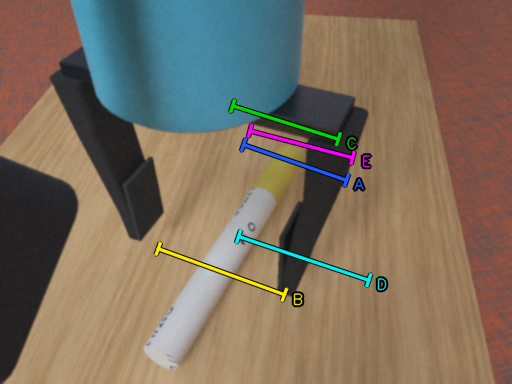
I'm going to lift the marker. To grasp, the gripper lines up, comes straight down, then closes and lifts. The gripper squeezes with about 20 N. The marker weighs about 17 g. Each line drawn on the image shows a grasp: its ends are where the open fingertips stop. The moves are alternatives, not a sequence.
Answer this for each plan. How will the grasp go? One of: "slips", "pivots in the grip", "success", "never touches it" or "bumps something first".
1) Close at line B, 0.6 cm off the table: success
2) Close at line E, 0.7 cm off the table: never touches it
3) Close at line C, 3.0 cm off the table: never touches it
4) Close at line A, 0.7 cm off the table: success
